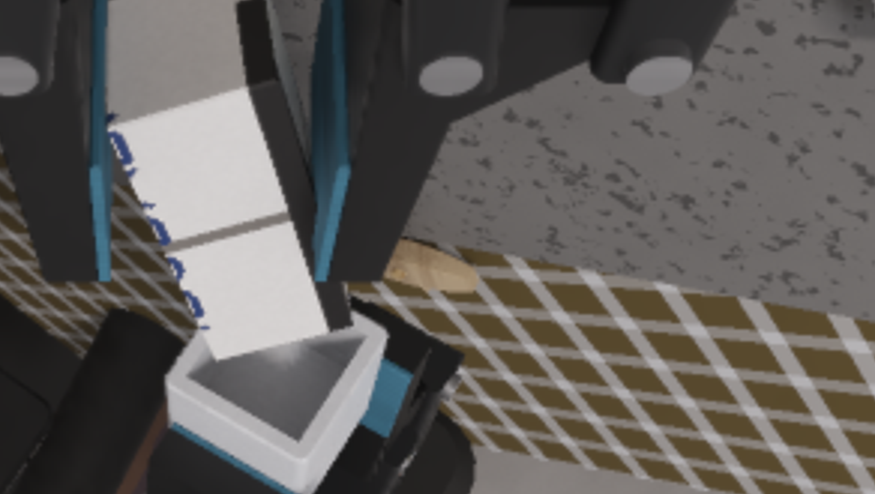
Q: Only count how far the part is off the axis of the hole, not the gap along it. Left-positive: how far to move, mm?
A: -1 mm
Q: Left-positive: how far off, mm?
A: 1 mm
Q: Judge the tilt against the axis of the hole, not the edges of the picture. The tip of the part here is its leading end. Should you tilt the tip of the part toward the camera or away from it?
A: away
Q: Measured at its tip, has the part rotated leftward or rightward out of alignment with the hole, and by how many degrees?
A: Rightward, 15.9°
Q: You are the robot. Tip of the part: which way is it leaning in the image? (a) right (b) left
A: a
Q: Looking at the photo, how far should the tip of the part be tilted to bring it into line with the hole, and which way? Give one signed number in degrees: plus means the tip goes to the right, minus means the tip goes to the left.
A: -15.9°
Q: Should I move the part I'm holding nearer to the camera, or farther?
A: I should move it nearer.
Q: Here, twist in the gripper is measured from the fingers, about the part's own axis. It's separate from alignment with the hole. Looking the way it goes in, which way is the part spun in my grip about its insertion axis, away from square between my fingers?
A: Counterclockwise
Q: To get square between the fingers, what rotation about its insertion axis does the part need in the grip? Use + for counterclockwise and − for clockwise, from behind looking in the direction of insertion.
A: -5.2°
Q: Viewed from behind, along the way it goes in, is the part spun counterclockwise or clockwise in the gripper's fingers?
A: counterclockwise
